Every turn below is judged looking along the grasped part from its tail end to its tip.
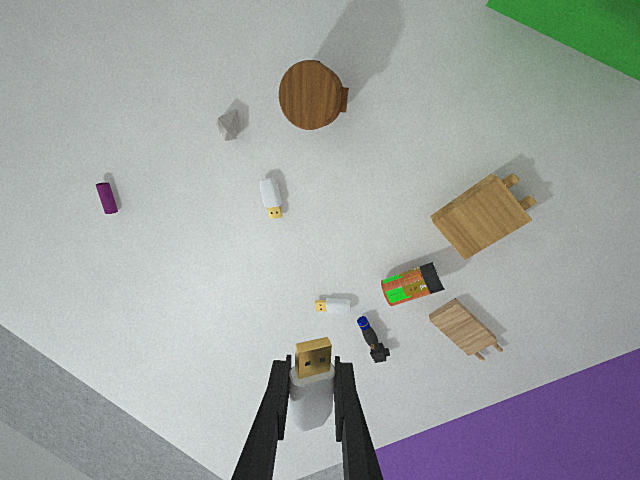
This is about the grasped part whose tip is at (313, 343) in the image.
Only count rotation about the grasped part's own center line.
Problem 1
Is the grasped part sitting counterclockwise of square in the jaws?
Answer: no
